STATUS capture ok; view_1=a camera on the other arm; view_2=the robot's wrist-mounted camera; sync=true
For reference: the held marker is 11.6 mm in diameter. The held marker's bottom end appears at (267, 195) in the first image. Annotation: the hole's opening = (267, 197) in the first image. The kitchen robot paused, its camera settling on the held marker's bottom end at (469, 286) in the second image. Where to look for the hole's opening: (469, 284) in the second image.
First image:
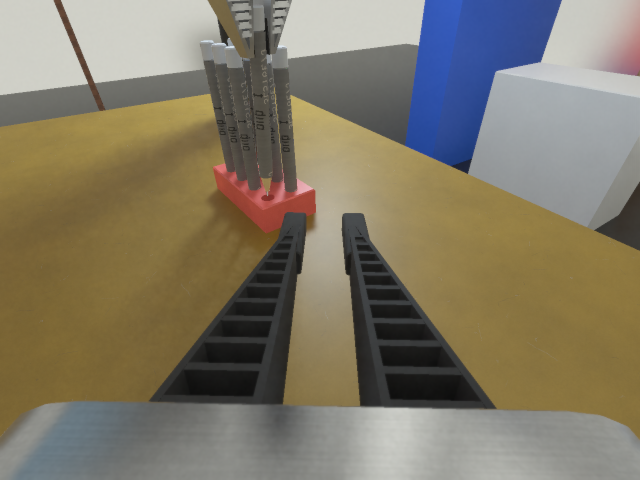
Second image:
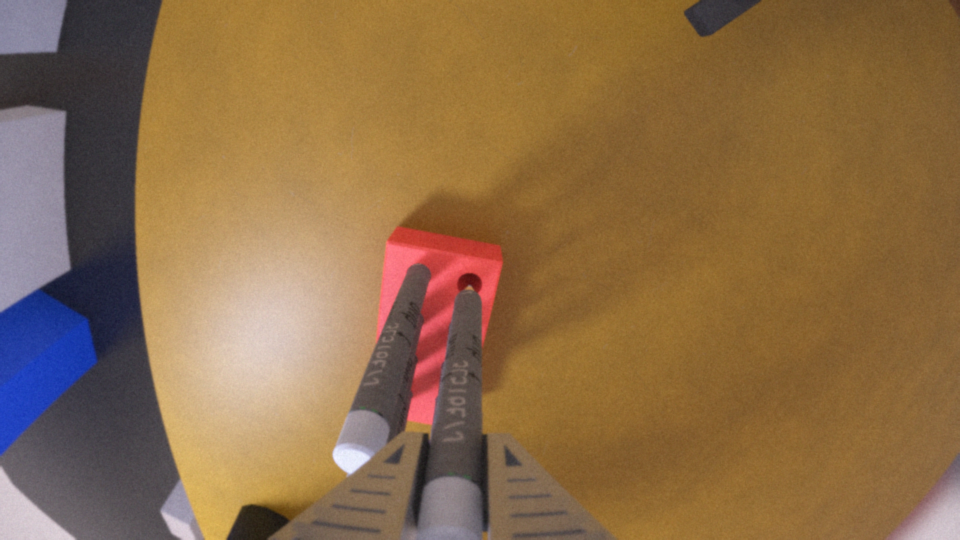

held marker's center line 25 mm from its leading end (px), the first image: (265, 170)
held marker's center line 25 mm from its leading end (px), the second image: (467, 306)
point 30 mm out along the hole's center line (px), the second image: (468, 314)
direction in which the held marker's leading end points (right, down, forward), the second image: [0.00, -0.29, 0.96]
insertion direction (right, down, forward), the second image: [0.00, -0.37, 0.93]
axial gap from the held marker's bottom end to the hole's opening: 2 mm
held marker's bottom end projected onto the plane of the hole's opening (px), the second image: (469, 284)
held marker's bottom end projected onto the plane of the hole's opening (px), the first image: (267, 197)
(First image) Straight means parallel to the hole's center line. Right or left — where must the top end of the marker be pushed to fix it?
It must be pushed to the left.
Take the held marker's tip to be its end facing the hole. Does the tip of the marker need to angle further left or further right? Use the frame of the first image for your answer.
Further right
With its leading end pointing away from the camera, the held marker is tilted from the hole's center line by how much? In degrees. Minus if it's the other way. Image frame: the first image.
+4
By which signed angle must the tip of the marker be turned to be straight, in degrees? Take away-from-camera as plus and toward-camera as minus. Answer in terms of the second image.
-5°
